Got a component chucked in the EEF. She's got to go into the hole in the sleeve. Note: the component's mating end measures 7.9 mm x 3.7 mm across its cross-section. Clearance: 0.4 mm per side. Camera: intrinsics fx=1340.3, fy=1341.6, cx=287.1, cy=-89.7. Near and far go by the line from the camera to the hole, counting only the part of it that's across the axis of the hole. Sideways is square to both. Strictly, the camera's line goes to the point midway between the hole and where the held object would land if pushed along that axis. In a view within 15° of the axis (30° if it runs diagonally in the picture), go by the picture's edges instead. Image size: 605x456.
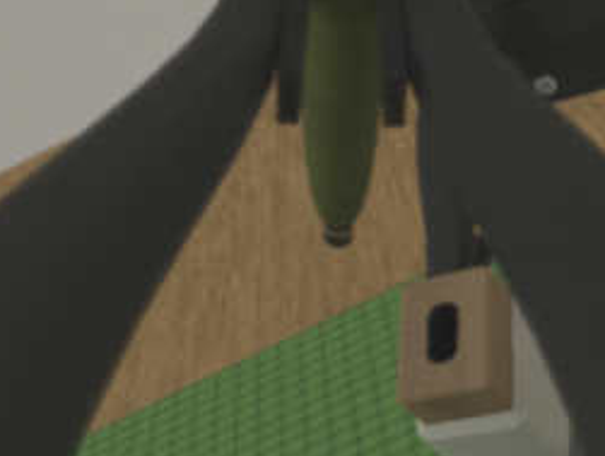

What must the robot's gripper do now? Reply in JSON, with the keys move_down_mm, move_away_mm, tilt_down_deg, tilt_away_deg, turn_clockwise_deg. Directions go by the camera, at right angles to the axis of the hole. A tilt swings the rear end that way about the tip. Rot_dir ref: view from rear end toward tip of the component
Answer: {"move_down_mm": 0.3, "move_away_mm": -1.3, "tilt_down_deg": 23, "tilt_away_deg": 23, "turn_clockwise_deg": 3}
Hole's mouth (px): (442, 332)
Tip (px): (338, 227)
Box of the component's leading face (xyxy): [327, 207, 349, 248]
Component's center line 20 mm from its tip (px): (340, 137)
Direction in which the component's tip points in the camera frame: [0.01, 0.70, 0.71]
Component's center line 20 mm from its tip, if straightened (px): (253, 144)
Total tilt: 31.7 degrees
